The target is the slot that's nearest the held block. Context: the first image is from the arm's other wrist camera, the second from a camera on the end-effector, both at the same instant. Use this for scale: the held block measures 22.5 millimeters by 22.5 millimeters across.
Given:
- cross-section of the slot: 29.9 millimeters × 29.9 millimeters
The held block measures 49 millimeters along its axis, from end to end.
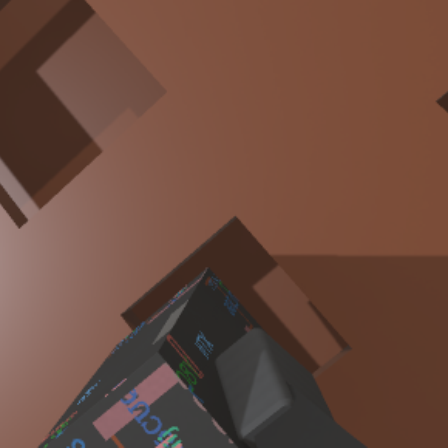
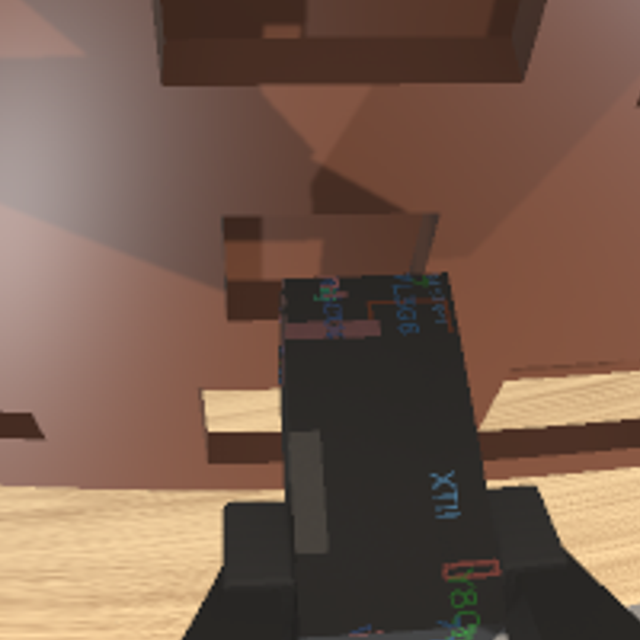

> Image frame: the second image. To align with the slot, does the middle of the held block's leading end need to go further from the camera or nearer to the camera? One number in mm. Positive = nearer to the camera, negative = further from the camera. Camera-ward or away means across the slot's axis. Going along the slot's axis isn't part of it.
-0.1
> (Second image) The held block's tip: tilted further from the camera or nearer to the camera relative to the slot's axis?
Further
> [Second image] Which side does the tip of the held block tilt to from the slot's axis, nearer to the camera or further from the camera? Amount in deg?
Further, 6.9°
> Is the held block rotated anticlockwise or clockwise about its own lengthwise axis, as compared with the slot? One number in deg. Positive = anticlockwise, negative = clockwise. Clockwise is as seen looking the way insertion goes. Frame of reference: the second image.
0.0
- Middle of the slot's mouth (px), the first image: [230, 331]
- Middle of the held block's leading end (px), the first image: [205, 357]
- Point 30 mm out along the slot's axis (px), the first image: [196, 365]
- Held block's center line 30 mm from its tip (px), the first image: [178, 424]
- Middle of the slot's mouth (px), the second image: [325, 271]
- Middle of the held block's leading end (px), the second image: [358, 323]
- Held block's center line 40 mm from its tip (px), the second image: [386, 591]
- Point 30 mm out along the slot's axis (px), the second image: [336, 464]
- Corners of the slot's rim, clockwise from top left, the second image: [220, 216], [440, 212], [412, 317], [226, 321]
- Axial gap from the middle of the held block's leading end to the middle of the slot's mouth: 9.1 mm
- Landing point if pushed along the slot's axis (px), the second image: [354, 269]
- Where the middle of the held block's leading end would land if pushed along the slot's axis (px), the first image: [214, 347]
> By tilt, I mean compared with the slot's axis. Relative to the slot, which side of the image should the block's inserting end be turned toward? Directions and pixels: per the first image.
Right
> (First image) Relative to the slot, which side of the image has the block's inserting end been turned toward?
Left
